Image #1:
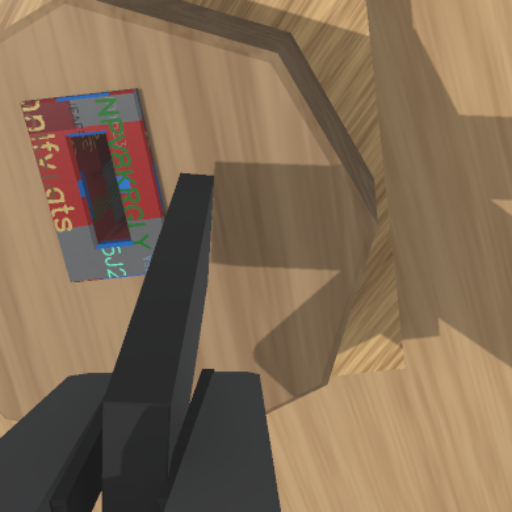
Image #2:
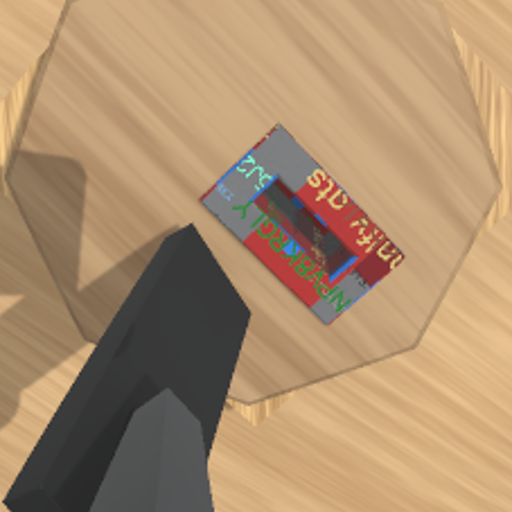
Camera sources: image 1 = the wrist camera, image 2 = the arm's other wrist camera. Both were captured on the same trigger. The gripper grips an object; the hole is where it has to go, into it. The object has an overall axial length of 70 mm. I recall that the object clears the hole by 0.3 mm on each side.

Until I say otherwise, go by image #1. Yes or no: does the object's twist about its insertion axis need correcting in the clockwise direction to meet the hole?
No
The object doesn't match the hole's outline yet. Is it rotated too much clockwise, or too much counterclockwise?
It's rotated too much clockwise.
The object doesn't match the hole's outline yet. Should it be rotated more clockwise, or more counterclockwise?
It should be rotated more counterclockwise.
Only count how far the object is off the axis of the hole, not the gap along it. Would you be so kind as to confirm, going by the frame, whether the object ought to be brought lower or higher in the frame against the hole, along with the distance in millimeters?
Higher, 5 mm
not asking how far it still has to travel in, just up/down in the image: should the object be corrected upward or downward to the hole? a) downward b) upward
b
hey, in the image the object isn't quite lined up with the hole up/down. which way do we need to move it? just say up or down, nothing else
up
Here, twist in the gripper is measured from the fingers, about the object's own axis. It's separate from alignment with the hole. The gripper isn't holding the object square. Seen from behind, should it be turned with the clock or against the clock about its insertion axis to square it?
It should be turned against the clock.
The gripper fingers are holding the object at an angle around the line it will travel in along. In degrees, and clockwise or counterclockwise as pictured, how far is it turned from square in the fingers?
7 degrees, clockwise
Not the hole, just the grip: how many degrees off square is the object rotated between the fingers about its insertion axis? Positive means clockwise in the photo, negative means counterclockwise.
7°
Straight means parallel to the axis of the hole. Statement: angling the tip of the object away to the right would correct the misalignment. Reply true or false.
true
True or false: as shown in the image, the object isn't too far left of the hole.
True
